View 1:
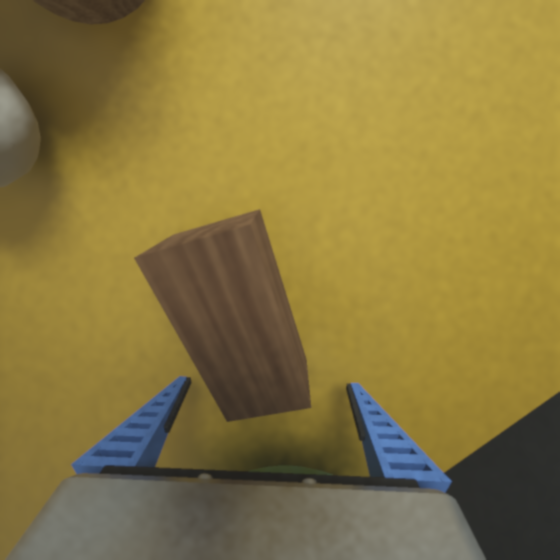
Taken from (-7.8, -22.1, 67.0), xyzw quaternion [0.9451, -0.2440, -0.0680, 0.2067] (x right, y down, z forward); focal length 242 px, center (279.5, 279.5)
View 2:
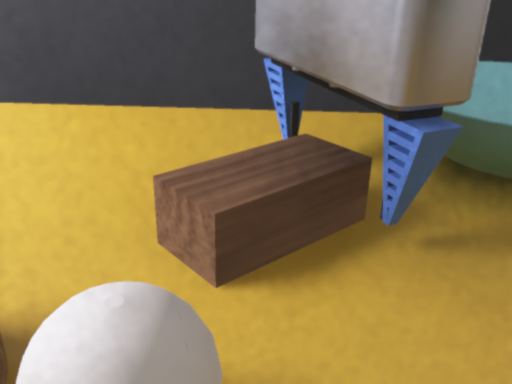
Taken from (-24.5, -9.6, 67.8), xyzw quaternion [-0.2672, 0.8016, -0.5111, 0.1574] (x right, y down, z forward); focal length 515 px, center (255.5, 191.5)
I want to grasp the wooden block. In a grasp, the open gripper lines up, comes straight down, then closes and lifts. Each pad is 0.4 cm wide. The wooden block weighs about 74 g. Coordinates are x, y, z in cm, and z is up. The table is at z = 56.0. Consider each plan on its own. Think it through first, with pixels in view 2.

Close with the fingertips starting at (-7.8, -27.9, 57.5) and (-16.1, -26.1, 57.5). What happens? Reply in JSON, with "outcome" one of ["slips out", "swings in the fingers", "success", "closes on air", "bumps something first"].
Open fingertips: (200, 166) and (323, 229)
Their height above the table: 1.5 cm
Way in: clear.
The fingers overlap it by 1.7 cm from their tips.
Width at the pads: 4.2 cm
Once gripped, the pads press on it head-on.
Weight: about 74 g
Center of mass: (267, 199), 0.1 cm horizontally from the middle of where it's gripped
The pads can hold that.
Answer: {"outcome": "success"}

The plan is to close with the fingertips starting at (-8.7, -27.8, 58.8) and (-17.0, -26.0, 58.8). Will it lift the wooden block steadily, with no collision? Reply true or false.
Open fingertips: (211, 146) and (345, 207)
Their height above the table: 2.8 cm
Way in: clear.
The fingers overlap it by 0.4 cm from their tips.
Width at the pads: 4.2 cm
Once gripped, the pads press on it head-on.
Weight: about 74 g
Center of mass: (267, 199), 0.1 cm horizontally from the middle of where it's gripped
The pads can hold that.
Answer: true

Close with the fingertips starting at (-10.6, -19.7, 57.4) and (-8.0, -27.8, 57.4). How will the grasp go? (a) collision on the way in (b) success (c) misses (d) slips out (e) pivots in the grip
Open fingertips: (108, 253) and (202, 170)
Their height above the table: 1.4 cm
Way in: clear.
The fingers overlap it by 1.8 cm from their tips.
They meet a corner or a slope.
That's too steep for friction to hold.
Answer: d

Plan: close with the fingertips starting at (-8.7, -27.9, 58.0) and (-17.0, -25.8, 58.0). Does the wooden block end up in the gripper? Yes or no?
Open fingertips: (212, 162) and (340, 228)
Their height above the table: 2.0 cm
Way in: clear.
The fingers overlap it by 1.2 cm from their tips.
Width at the pads: 4.2 cm
Once gripped, the pads press on it head-on.
Weight: about 74 g
Center of mass: (267, 199), 0.1 cm horizontally from the middle of where it's gripped
The pads can hold that.
Answer: Yes
